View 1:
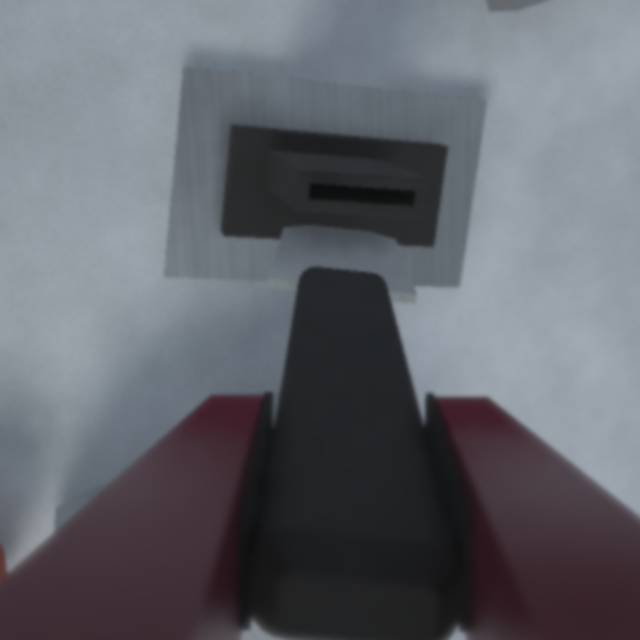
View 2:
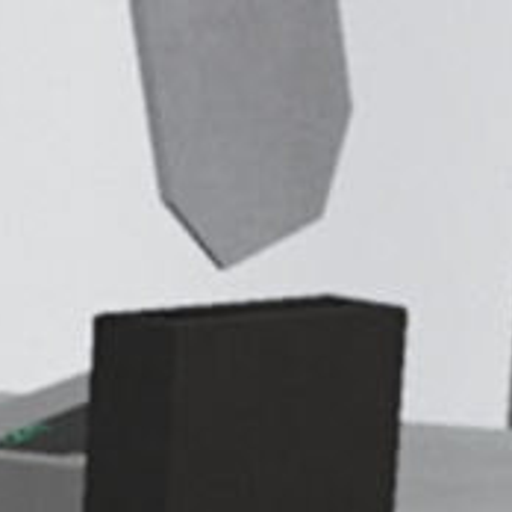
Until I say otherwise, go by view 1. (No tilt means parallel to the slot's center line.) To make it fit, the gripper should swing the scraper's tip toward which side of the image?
Left
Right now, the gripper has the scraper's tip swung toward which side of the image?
Right
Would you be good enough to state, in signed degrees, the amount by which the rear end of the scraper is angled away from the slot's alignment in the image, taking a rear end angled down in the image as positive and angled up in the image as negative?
-2.7°
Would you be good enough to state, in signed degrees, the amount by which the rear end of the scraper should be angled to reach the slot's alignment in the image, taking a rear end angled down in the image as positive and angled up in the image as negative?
+2.7°
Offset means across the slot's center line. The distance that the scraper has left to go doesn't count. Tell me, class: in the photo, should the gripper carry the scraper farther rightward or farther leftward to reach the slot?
It should carry it farther rightward.
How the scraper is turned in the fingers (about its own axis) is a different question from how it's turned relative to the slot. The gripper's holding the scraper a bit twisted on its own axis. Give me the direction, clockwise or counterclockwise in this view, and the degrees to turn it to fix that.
Counterclockwise, 5.9°
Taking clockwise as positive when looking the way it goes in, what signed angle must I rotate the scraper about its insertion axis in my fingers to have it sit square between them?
-5.9°
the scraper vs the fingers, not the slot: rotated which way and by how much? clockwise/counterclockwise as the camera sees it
clockwise, 5.9°
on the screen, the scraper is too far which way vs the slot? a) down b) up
a
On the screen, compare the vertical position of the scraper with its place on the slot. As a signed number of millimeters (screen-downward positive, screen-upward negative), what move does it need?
-6.4 mm
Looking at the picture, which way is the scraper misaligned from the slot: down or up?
Down
